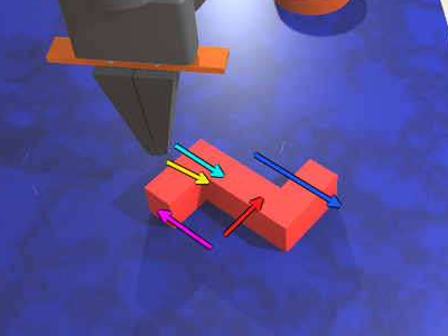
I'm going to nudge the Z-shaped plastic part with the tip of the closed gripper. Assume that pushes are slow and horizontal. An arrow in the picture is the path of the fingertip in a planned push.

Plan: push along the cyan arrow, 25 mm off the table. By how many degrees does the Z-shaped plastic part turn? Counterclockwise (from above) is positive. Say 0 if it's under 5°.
0
